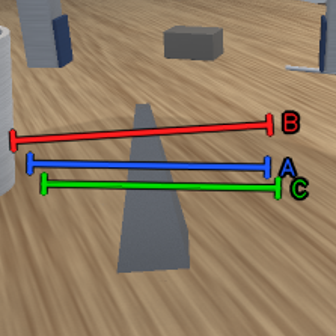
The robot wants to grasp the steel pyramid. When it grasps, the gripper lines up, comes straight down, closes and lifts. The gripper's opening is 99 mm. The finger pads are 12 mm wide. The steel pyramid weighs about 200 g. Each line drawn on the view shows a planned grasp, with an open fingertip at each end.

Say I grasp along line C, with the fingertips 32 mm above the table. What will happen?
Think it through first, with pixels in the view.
Open fingertips: [44, 183] and [277, 188]
Way in: clear.
The fingers overlap it by 35 mm from their tips.
Width at the pads: 19 mm
Once gripped, the pads press on it about 10° from head-on.
Weight: about 200 g
Center of mass: [151, 211], 1 mm horizontally from the middle of where it's gripped
The pads can hold that.
Answer: It's held firmly, and lifts cleanly.
